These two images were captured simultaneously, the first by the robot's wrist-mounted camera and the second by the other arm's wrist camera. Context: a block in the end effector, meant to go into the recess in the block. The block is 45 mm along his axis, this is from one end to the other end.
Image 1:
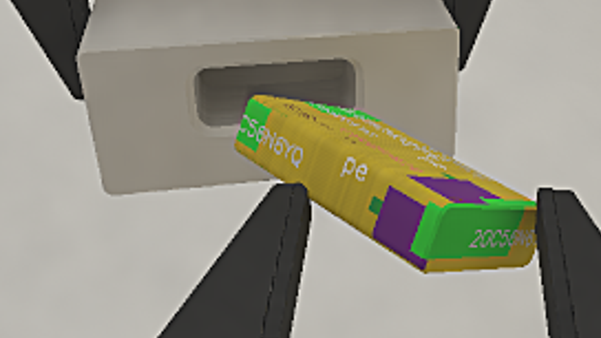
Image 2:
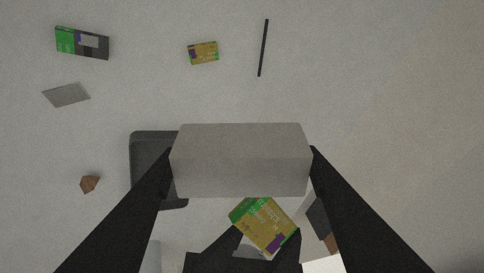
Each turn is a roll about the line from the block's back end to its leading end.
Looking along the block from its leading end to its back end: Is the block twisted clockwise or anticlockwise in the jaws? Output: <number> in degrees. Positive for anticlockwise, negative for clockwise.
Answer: 27
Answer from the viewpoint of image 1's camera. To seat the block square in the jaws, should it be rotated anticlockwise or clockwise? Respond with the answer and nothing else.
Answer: anticlockwise
